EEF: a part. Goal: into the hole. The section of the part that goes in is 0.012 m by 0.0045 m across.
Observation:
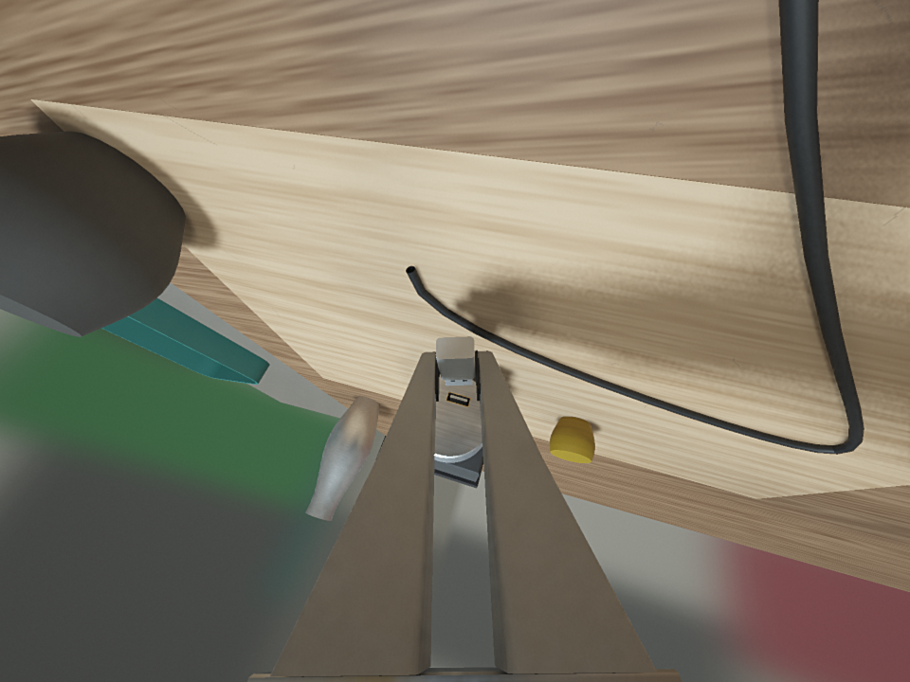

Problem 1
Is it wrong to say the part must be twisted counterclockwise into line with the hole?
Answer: Yes
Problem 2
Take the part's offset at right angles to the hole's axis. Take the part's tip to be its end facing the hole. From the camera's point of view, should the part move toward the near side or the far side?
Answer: Toward the far side.
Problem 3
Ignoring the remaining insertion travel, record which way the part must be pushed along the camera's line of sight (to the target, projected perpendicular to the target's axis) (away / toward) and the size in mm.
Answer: Away, 2.5 mm
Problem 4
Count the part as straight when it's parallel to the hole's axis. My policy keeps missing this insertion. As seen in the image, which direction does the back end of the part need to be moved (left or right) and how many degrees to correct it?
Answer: Right, 3.2 degrees
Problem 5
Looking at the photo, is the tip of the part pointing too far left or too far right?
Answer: It's pointing too far right.
